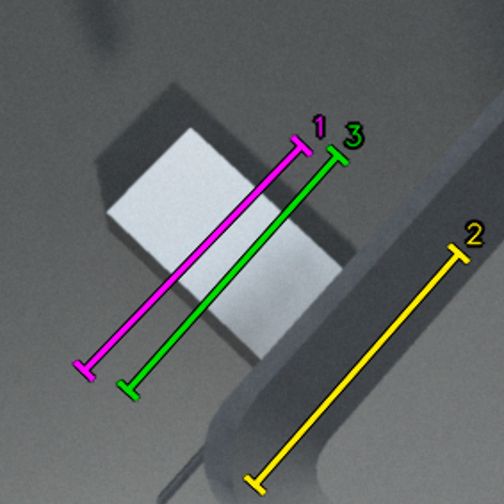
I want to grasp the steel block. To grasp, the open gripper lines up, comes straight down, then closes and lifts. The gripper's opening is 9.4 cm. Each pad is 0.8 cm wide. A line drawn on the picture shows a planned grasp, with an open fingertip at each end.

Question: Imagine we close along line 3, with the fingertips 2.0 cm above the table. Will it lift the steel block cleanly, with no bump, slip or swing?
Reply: Yes.
